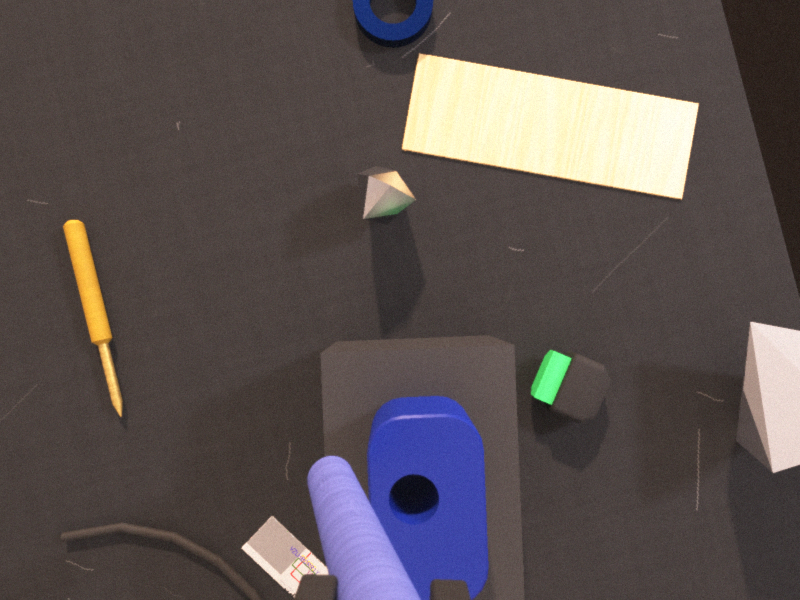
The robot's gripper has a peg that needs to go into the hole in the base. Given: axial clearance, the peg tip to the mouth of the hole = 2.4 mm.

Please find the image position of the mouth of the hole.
(413, 499)
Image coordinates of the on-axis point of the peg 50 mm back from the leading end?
(354, 542)
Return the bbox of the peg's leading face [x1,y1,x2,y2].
[313, 460, 346, 493]
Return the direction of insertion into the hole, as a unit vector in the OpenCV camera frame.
[-0.01, 0.00, 1.00]
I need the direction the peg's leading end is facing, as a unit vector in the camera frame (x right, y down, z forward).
[-0.24, 0.01, 0.97]
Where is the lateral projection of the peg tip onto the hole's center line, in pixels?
(414, 502)
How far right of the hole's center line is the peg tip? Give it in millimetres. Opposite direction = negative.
-27.6
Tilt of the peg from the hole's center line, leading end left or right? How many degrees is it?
left, 13°
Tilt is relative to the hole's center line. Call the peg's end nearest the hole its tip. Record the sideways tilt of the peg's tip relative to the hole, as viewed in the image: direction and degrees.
Left, 13°
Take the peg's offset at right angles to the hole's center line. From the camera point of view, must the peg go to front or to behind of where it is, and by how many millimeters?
To behind, 4.6 mm
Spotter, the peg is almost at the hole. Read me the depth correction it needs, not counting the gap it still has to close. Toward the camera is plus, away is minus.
-4.6 mm
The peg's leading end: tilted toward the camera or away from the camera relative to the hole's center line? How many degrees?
away, 2°
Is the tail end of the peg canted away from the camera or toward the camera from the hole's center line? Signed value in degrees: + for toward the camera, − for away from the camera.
2
